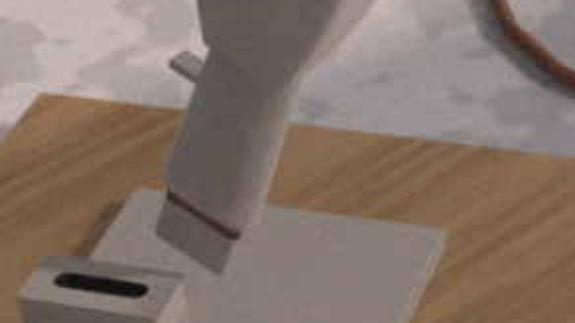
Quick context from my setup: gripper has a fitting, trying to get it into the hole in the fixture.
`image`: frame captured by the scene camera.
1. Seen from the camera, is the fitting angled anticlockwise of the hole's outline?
No
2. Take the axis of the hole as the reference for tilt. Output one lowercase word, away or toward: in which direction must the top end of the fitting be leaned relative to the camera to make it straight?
away
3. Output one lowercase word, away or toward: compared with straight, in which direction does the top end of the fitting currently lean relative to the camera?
toward
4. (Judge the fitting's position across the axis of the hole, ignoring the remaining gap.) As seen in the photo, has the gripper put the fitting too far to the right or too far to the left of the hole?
It has put it too far to the right.
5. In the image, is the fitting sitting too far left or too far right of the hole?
Right
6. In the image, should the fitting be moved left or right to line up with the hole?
Left
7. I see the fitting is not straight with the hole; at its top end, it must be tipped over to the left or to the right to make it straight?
It must be tipped to the left.
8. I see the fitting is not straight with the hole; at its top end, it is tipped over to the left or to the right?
It is tipped to the right.
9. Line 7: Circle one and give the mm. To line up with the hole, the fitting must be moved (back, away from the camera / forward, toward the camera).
Forward, toward the camera, 1.2 mm
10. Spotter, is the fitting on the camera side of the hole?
No
